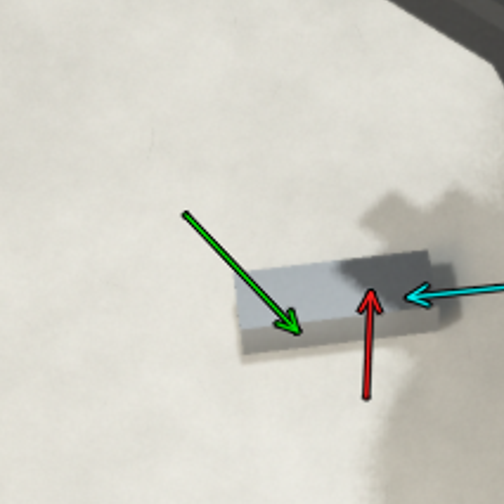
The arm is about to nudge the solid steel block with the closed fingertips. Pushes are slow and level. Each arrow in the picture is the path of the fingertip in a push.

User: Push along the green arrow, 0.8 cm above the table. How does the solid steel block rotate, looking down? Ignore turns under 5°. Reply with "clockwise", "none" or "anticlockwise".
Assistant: anticlockwise
